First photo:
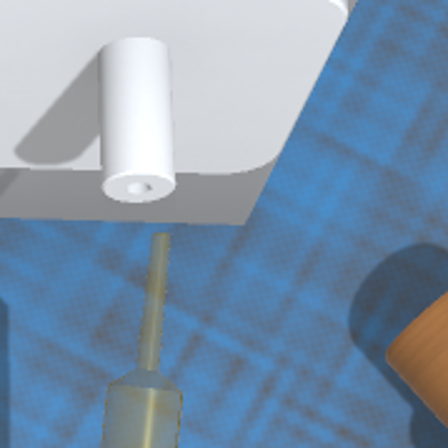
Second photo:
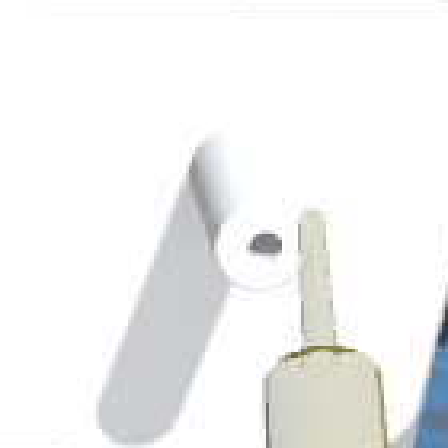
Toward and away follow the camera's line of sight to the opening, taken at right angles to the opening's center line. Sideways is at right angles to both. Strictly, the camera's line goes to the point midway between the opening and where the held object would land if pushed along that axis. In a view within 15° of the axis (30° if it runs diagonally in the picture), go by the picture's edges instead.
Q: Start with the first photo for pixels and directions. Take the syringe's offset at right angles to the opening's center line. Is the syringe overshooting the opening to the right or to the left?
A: right

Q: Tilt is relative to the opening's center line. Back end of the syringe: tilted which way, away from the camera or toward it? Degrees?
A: Away from the camera, 18°

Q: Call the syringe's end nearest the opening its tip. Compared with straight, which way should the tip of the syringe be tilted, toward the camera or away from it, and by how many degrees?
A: Away from the camera, 18°

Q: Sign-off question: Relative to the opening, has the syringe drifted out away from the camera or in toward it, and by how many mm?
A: In toward the camera, 8.8 mm

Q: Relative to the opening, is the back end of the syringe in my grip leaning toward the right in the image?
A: No

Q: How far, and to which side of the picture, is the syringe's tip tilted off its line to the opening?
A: 8° to the right

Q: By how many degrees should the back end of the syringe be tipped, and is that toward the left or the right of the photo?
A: 8°, toward the right.
